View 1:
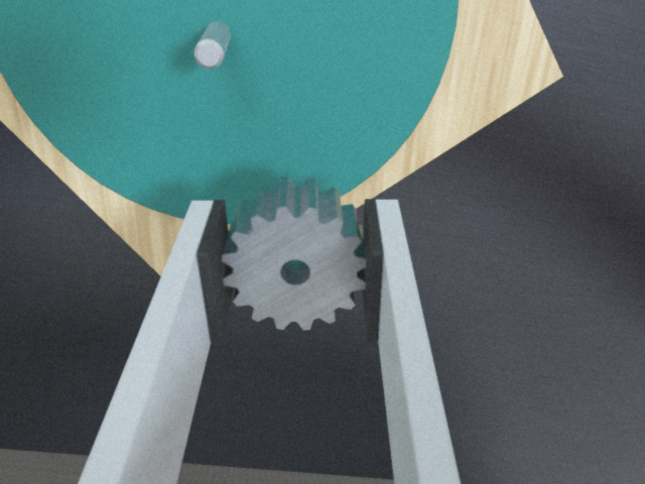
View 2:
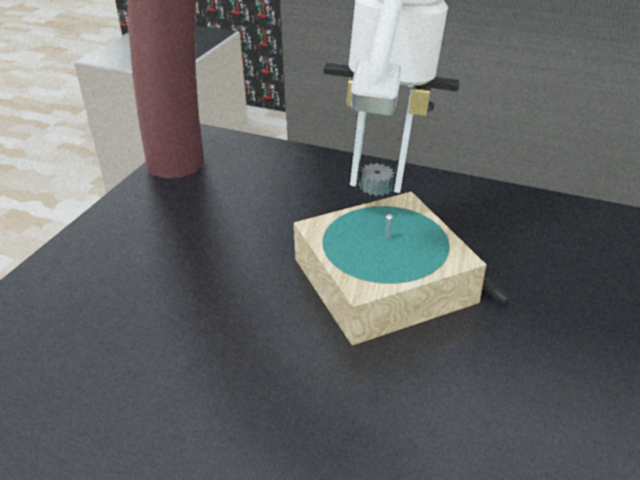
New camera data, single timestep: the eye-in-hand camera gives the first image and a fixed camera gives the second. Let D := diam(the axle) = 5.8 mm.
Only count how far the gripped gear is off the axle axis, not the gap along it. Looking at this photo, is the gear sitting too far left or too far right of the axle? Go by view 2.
It's sitting too far left.

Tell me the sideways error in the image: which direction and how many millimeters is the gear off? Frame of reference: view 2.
Left, 13 mm

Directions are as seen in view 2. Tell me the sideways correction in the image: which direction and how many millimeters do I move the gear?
Right, 13 mm

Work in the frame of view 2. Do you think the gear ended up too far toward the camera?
No

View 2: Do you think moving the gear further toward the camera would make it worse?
No

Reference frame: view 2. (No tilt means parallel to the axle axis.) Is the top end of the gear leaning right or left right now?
Right

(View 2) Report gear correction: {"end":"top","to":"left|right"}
{"end":"top","to":"left"}

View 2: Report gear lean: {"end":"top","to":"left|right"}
{"end":"top","to":"right"}
